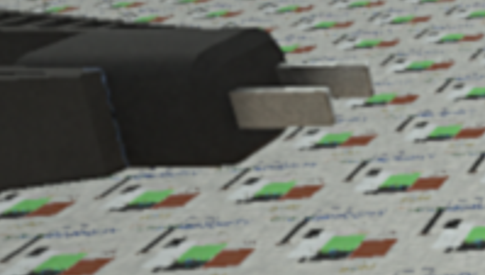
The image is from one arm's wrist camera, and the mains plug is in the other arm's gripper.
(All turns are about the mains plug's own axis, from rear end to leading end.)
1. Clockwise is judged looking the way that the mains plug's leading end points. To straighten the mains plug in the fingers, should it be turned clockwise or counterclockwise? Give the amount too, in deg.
5° counterclockwise
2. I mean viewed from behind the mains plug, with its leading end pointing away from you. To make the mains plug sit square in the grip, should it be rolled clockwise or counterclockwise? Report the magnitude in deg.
5° counterclockwise
